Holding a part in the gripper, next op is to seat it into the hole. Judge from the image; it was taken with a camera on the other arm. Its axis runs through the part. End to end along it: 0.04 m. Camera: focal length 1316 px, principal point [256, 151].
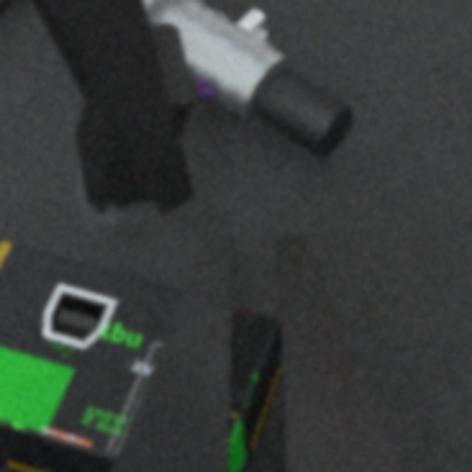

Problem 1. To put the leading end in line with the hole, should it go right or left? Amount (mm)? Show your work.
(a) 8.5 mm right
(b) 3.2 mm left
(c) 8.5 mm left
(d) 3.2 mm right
Leading end at [103, 205], hole at [76, 317]
Gap along the axis ≈ 22.0 mm
Pushed straight in, it lands at [119, 278]
Its miss has a component of 51.2 px right
Scale that way ≈ 6.0 px/mm
Offset = 51.2 / 6.0 = 8.5 mm
Final answer: c
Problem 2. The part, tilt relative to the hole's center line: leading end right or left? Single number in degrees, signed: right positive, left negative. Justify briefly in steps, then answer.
Leading end at [103, 205]
10 mm back along its center line: [113, 174]
If it were straight, that would be at [95, 167]
The difference has a component of 15.9 px right
At about 6.69 px/mm, that's 15.9 / 6.69 = 2.4 mm
Its upper end leans asin(2.4 / 10) = 14° that way, so its leading end points left
Final answer: -14
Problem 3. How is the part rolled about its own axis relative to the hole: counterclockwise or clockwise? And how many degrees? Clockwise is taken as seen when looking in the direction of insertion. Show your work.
Across its leading end, its midline runs from [78, 207] to [128, 203]
Matched to the hole, that would run from [80, 195] to [127, 215]
So it's rolled about 33° counterclockwise
Final answer: 33 degrees counterclockwise
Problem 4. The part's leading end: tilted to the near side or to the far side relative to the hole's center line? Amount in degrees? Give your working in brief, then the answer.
Leading end at [103, 205]
10 mm back along its center line: [113, 174]
If it were straight, that would be at [95, 167]
The difference has a component of 8.9 px to the near side
At about 5.34 px/mm, that's 8.9 / 5.34 = 1.7 mm
Its upper end leans asin(1.7 / 10) = 10° that way, so its leading end points to the far side
Final answer: 10 degrees to the far side
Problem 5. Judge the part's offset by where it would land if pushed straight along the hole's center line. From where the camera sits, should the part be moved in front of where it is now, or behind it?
in front
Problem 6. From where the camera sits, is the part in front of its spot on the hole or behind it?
behind
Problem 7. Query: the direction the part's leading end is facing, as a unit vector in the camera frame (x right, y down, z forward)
[-0.25, 0.50, 0.83]
